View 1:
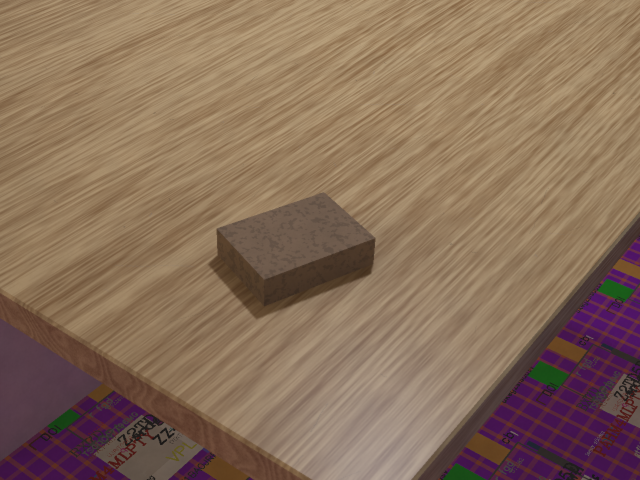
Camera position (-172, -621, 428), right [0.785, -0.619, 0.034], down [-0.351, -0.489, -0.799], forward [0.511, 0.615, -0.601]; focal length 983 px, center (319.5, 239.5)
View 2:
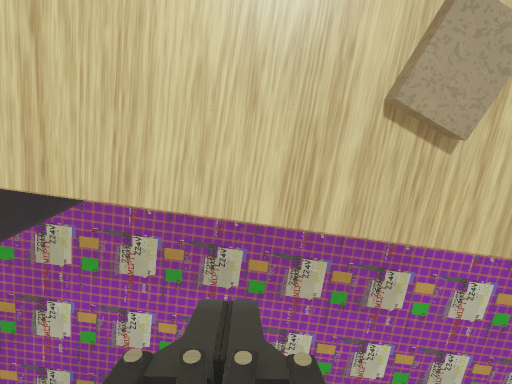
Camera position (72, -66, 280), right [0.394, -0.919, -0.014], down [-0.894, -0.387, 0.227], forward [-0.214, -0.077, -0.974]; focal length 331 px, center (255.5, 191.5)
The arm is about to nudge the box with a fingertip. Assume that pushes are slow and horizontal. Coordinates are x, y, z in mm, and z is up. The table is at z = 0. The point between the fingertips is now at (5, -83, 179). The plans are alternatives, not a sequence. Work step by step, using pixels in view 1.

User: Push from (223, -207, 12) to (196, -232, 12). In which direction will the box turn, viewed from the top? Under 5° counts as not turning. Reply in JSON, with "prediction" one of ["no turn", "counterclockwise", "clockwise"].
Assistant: Center of mass: (295, 246)
Path: (376, 227) to (369, 258)
Looking along the push, its line passes 53 mm left of the center of mass.
Pushing on the left turns it clockwise.
Answer: {"prediction": "clockwise"}

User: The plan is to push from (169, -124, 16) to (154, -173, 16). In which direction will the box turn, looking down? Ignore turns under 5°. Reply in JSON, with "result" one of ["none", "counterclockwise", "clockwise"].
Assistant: Center of mass: (295, 246)
Path: (248, 195) to (270, 233)
Looking along the push, its line passes 14 mm right of the center of mass.
Pushing on the right turns it counterclockwise.
Answer: {"result": "counterclockwise"}

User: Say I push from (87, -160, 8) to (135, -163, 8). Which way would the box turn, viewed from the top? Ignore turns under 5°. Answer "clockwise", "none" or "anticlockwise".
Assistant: Center of mass: (295, 246)
Path: (179, 268) to (240, 245)
Looking along the push, its line passes 26 mm left of the center of mass.
Pushing on the left turns it clockwise.
Answer: clockwise

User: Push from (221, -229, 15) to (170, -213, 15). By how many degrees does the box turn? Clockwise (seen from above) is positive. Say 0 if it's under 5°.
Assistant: Center of mass: (295, 246)
Path: (394, 241) to (323, 256)
Looking along the push, its line passes 20 mm left of the center of mass.
Pushing on the left turns it clockwise.
Answer: 20

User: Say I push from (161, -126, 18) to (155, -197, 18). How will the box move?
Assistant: Center of mass: (295, 246)
Path: (240, 197) to (292, 248)
Looking along the push, its line passes 8 mm right of the center of mass.
Pushing on the right turns it counterclockwise.
Answer: It slides, and turns counterclockwise by about 30° (seen from above).
